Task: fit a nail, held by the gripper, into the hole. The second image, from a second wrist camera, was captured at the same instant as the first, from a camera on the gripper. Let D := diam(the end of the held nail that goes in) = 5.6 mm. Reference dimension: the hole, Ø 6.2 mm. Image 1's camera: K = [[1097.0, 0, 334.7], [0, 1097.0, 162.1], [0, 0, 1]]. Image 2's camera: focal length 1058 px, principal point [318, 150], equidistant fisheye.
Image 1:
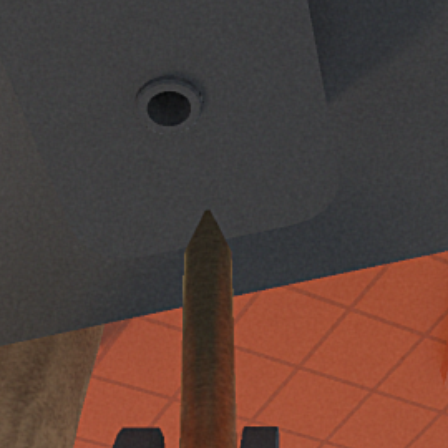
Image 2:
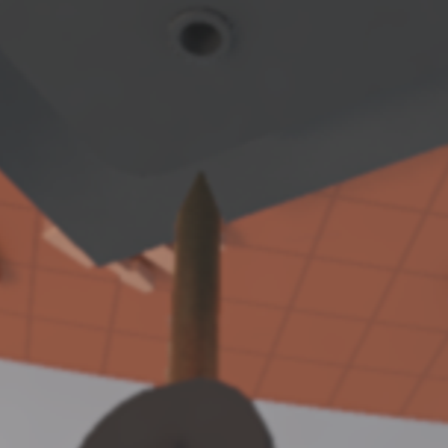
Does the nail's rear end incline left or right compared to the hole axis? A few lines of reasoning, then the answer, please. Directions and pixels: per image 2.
Tip at [201, 173]
30 mm back along its center line: [193, 358]
If it were straight, that would be at [182, 370]
The difference has a component of 9.5 px right
At about 9.17 px/mm, that's 9.5 / 9.17 = 1.0 mm
Its rear end leans asin(1.0 / 30) = 2° that way, so its tip points left
Final answer: Right

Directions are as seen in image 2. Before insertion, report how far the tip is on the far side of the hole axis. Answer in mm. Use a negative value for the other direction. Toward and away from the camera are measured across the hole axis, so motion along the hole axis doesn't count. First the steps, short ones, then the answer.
Image 2: tip at [201, 173], hole at [200, 39]
Image 1: tip at [207, 212], hole at [169, 108]
Let g be the gap along the axis, d the offset away from image 2's camera, and s the offset to the right in image 2
s ≈ 2.2 mm
In image 2 it looks 17.1 mm out along the axis: 0.63 g + 0.78 d - 0.01 s = 17.1
In image 1 it looks 4.0 mm across the axis (right is positive): 0.9 d + 0.43 s = 4.0
Solving: g = 23.0 mm, d = 3.4 mm
Final answer: +3.4

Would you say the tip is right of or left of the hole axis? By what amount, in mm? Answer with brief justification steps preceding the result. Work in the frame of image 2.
Tip at [201, 173], hole at [200, 39]
Gap along the axis ≈ 22.9 mm
Pushed straight in, it lands at [213, 59]
Its miss has a component of 15.1 px right
Scale that way ≈ 6.99 px/mm
Offset = 15.1 / 6.99 = 2.2 mm
Final answer: 2.2 mm right

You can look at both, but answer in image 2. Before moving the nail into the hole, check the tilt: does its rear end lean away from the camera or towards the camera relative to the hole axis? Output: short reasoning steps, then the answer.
If it were straight, the nail would be seen about 46° from end-on
It's seen about 42° from end-on
Its rear end leans 46 - 42 = 4° towards the camera, so its tip points away from the camera
Final answer: Towards
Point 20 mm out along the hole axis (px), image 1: [174, 201]
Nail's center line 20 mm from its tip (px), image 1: [208, 323]
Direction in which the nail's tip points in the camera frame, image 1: [-0.10, -0.58, 0.81]
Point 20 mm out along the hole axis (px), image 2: [188, 137]
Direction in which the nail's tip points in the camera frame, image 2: [-0.05, -0.65, 0.76]
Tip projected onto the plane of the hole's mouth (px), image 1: [197, 104]

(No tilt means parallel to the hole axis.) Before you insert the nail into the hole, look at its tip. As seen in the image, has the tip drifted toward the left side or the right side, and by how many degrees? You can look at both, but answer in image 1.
The right side, 3 degrees

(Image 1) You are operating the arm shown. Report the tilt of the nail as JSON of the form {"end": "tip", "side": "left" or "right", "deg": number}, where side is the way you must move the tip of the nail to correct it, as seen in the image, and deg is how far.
{"end": "tip", "side": "left", "deg": 3}

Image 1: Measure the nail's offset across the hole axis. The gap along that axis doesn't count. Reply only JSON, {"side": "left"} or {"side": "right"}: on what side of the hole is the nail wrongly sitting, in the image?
{"side": "right"}

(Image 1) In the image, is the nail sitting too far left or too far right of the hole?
Right
